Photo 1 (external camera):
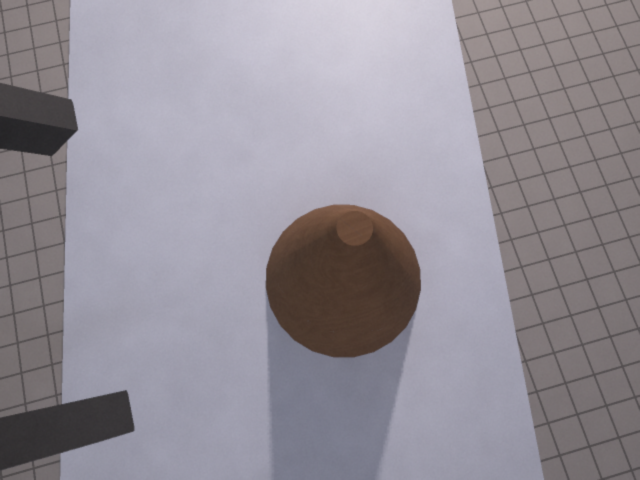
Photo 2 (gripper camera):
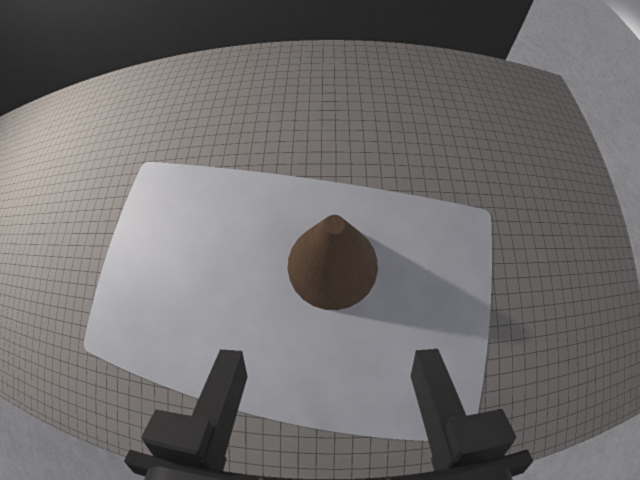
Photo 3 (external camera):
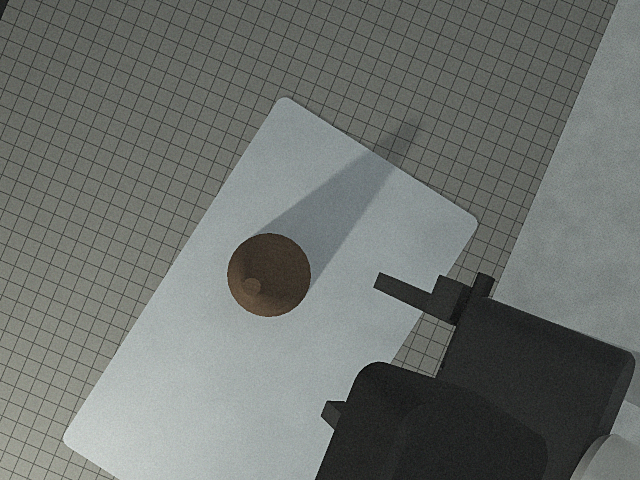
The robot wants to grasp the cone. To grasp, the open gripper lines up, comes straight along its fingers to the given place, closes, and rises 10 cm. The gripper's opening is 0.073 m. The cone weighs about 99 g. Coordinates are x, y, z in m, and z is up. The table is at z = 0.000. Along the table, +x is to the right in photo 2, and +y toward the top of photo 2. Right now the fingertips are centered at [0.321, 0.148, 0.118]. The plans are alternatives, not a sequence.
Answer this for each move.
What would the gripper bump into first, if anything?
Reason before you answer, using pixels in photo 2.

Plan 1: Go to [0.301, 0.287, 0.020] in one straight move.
Path of the gripper's tip: [329, 365] to [304, 189]
Height above the table: 0.118 m to 0.020 m
After 0.130 m, the body of the gripper hits the cone at [335, 233].
Answer: The cone

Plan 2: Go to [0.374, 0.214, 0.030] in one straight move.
Path of the gripper's tip: [329, 365] to [398, 267]
Height above the table: 0.118 m to 0.030 m
After 0.097 m, a finger hits the cone at [335, 271].
Answer: The cone
